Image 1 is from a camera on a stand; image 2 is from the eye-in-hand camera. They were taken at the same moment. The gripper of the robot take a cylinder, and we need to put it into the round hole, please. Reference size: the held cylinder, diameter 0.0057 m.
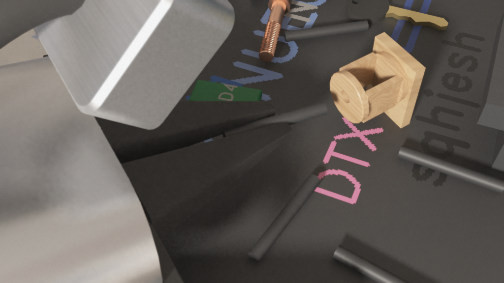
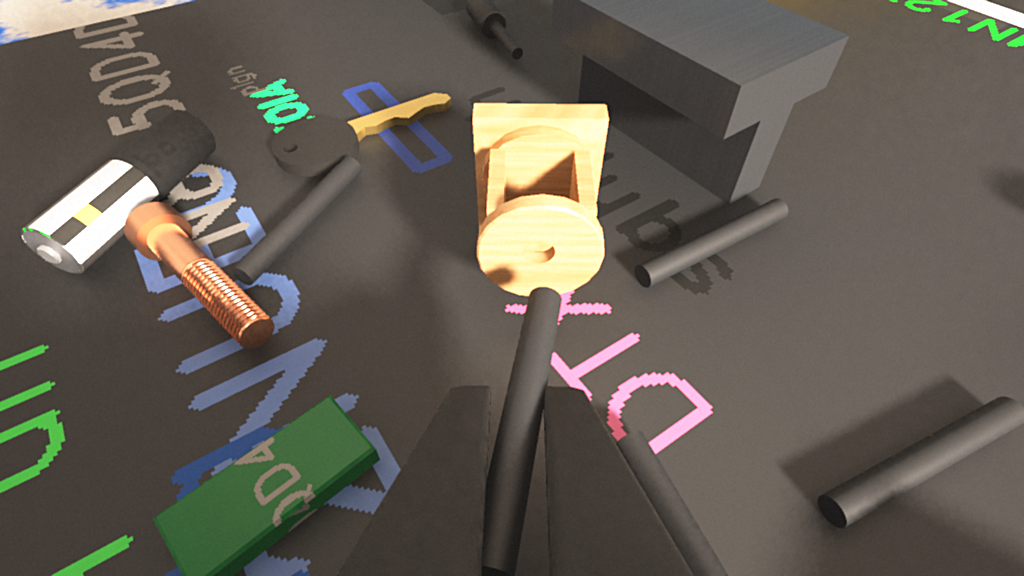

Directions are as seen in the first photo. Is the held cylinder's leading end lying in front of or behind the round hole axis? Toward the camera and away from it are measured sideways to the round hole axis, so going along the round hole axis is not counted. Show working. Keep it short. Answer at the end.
The first photo: tip at (324, 108), round hole at (345, 96)
The second photo: tip at (545, 298), round hole at (538, 252)
Let g be the gap along the axis, d the offset away from the first photo's camera, and s the offset downward in the first photo
s ≈ 0.3 mm
In the first photo it looks 10.0 mm out along the axis: 0.89 g + 0.45 d = 10.0
In the second photo it looks 0.9 mm across the axis (right is positive): -0.6 d + 0.8 s = 0.9
Solving: g = 11.8 mm, d = -1.1 mm
So: in front
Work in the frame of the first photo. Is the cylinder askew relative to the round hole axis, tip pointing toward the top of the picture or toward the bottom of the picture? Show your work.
Tip at (324, 108)
30 mm back along its center line: (259, 126)
If it were straight, that would be at (264, 138)
The difference has a component of 12.8 px toward the top of the picture
At about 2.42 px/mm, that's 12.8 / 2.42 = 5.3 mm
Its tail end leans asin(5.3 / 30) = 10° that way, so its tip points toward the bottom of the picture
So: down
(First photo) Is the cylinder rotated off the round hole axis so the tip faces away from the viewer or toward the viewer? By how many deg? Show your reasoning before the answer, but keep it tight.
If it were straight, the cylinder would be seen about 65° from end-on
It's seen about 68° from end-on
Its tail end leans 68 - 65 = 3° away from the viewer, so its tip points toward the viewer
So: 3° toward
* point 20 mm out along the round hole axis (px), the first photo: (307, 116)
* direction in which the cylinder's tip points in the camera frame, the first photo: [0.93, -0.27, 0.24]
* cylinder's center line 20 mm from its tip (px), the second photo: (525, 395)
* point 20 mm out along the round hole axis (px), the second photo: (541, 340)
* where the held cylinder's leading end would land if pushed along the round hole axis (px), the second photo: (543, 249)
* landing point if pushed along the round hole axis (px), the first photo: (346, 96)
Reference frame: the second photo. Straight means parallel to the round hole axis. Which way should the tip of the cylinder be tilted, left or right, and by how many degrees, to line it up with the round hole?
Left, 10 degrees
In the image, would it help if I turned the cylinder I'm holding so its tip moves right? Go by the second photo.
No
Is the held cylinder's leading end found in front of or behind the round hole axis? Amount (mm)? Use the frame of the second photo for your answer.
0.7 mm in front
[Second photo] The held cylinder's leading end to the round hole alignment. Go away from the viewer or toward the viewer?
away
